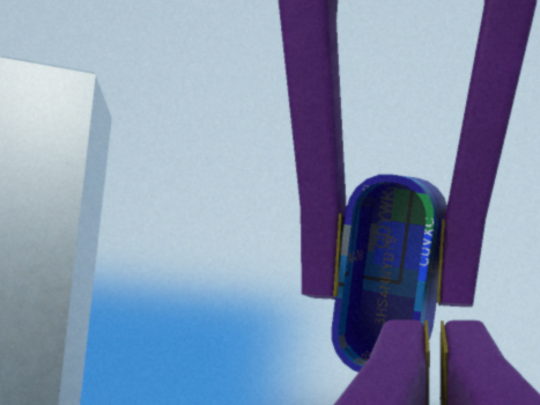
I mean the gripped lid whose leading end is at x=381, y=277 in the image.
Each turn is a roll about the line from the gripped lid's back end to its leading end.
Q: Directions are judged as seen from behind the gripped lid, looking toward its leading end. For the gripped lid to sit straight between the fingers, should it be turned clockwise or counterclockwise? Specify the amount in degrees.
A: clockwise, 5°
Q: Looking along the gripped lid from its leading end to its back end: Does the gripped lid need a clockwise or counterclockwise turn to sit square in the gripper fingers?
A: counterclockwise
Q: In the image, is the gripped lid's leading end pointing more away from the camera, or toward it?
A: toward
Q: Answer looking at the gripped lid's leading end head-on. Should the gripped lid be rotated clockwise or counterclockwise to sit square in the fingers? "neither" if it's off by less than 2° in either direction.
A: counterclockwise
